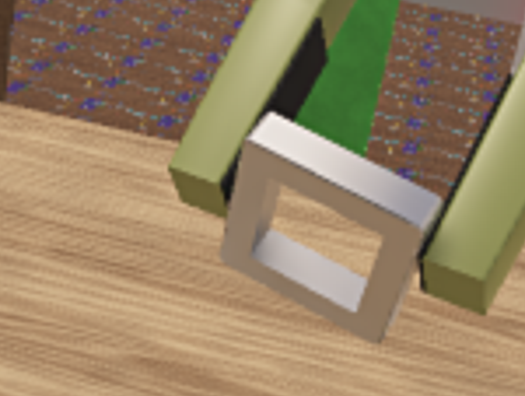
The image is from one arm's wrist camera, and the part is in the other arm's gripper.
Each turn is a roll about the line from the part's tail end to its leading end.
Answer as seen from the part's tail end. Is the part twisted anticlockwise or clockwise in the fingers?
anticlockwise

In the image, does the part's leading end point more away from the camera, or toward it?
toward

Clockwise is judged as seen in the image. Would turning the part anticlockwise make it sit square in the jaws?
yes

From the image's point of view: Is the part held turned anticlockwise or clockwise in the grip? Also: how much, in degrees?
clockwise, 11.1°

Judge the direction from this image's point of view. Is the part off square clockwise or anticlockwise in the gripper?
clockwise
